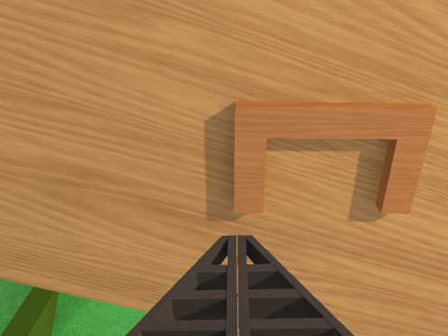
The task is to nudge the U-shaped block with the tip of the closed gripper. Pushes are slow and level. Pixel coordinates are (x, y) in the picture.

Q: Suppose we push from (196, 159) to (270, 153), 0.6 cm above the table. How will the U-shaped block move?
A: It slides along with almost no turn.
